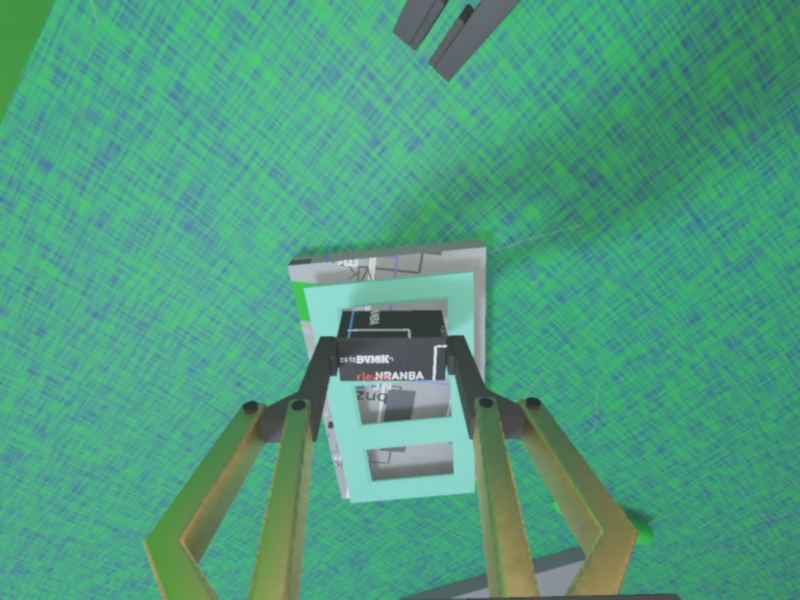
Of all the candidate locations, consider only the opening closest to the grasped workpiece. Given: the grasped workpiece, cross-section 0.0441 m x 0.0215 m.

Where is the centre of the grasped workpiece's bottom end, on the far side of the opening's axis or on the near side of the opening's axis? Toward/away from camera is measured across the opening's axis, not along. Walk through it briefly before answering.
Leading end at (392, 330), opening at (396, 330)
Gap along the axis ≈ 7.7 mm
Pushed straight in, it lands at (392, 321)
Its miss has a component of 8.4 px to the near side
Scale that way ≈ 1.8 px/mm
Offset = 8.4 / 1.8 = 4.7 mm
Answer: near side
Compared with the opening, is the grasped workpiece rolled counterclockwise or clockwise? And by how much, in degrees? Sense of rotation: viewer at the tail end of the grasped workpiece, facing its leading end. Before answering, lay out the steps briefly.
Across its leading end, its midline runs from (345, 330) to (438, 329)
Matched to the opening, that would run from (346, 334) to (438, 326)
So it's rolled about 5° clockwise
Answer: 5° clockwise
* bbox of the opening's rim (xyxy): [340, 299, 449, 358]
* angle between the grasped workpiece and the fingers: 0°
